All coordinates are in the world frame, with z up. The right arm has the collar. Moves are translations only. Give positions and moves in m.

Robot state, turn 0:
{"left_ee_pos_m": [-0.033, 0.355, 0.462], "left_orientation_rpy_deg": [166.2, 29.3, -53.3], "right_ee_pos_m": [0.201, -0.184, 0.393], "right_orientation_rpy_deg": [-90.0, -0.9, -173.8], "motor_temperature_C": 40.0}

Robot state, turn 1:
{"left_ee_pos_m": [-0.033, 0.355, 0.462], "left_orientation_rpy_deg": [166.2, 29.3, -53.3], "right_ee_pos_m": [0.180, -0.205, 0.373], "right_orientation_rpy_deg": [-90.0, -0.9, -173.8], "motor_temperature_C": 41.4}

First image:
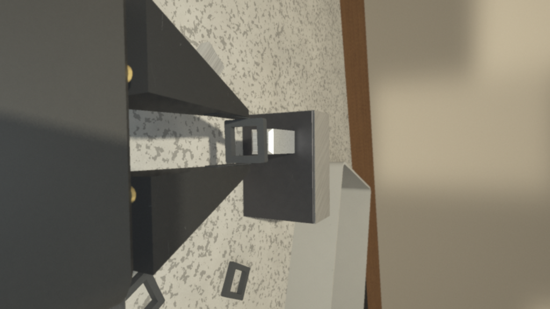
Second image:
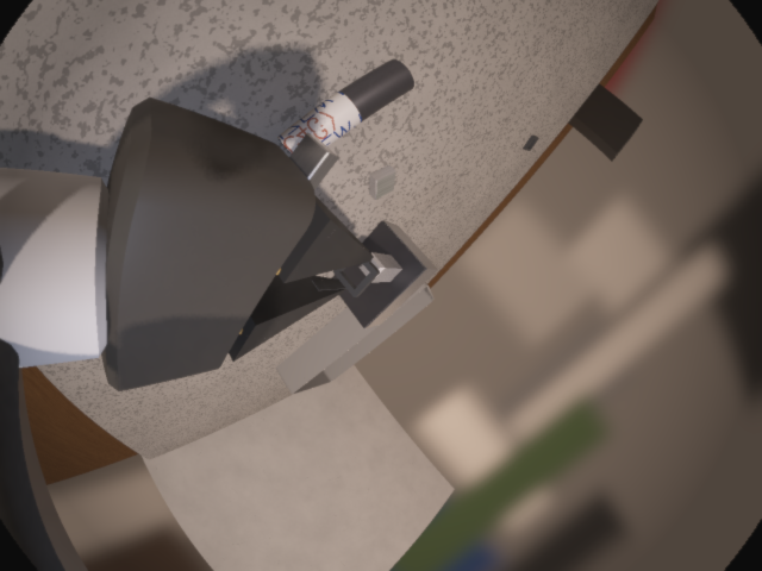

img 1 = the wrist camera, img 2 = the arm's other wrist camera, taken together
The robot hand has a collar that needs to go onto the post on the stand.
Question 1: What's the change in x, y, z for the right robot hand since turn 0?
[-0.021, -0.021, -0.020]

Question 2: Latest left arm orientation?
[166.2, 29.3, -53.3]

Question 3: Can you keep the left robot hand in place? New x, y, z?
[-0.033, 0.355, 0.462]
